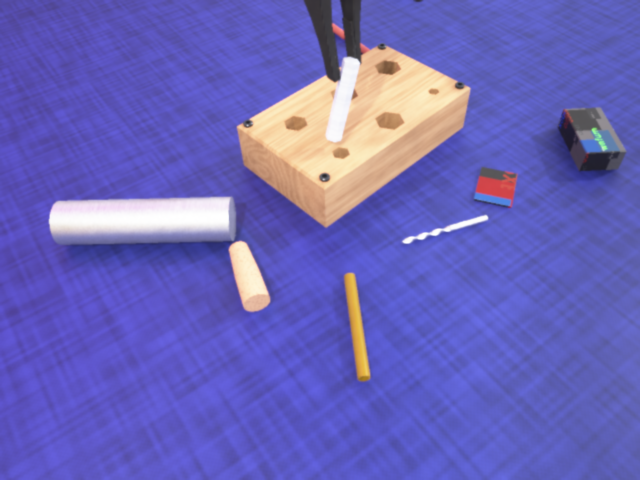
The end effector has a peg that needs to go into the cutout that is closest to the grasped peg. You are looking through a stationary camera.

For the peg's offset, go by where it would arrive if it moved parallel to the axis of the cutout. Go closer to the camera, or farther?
Closer.
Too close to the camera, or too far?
Too far.
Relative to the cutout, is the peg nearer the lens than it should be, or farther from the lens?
Farther
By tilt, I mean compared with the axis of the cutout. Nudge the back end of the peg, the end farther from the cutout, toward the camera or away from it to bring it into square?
Toward the camera
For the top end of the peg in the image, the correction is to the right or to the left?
left
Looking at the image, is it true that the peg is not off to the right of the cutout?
Yes
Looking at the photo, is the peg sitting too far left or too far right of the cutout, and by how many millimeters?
Too far left, 4.8 mm
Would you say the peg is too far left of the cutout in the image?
Yes
